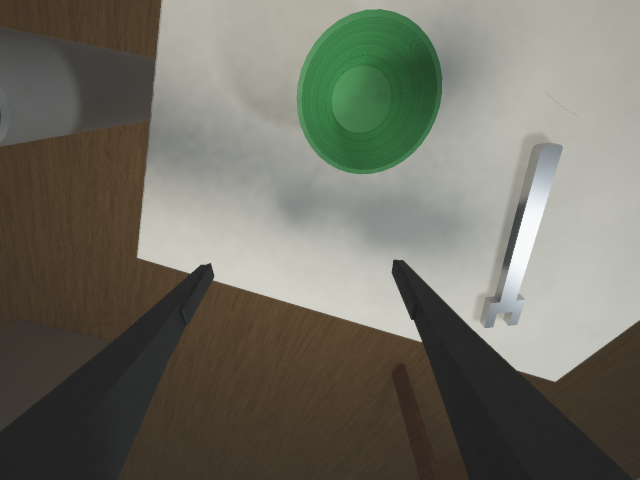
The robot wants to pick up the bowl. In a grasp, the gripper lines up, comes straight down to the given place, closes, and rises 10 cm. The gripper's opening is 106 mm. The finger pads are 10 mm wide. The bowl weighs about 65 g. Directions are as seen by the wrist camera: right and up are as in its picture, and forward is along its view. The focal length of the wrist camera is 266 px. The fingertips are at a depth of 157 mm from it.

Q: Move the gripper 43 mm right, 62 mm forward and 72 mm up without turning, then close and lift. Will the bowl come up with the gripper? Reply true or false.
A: false

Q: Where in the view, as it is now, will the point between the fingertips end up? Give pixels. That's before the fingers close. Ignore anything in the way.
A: (359, 172)

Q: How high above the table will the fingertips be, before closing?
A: 26 mm
